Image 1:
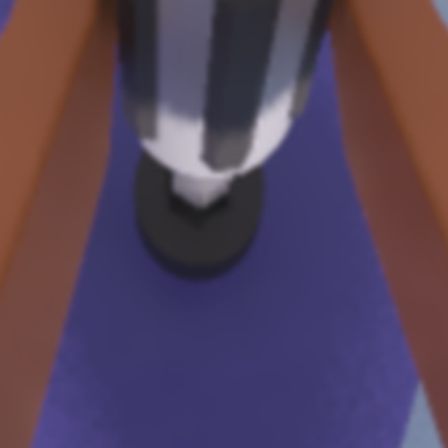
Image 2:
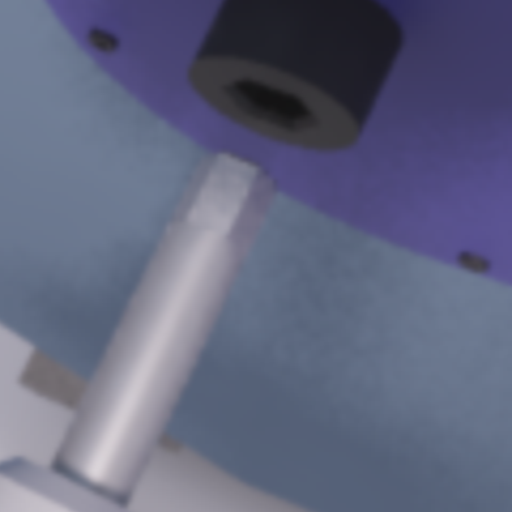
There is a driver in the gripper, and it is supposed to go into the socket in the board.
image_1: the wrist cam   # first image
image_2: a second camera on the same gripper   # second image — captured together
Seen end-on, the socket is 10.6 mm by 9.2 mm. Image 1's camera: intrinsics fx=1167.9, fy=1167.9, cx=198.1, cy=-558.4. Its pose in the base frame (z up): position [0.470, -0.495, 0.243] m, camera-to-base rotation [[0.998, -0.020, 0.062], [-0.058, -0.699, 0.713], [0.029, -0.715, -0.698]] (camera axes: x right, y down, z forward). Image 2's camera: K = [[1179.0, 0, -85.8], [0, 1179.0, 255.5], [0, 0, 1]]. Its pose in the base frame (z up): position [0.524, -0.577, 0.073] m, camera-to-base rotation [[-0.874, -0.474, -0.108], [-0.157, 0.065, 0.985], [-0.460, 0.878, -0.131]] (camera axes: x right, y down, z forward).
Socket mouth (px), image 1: (199, 185)
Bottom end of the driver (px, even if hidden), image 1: (200, 172)
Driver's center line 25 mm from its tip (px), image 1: (205, 125)
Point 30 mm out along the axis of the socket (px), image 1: (205, 131)
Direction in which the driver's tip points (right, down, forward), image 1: [-0.03, 0.72, 0.70]
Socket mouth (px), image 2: (270, 105)
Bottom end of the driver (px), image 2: (241, 168)
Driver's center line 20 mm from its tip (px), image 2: (171, 314)
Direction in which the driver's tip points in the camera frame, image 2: [0.46, -0.88, 0.13]
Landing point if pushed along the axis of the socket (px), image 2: (272, 105)
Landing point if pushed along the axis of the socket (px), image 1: (198, 187)
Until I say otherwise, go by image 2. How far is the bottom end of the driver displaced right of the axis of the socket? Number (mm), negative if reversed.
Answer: 0.2
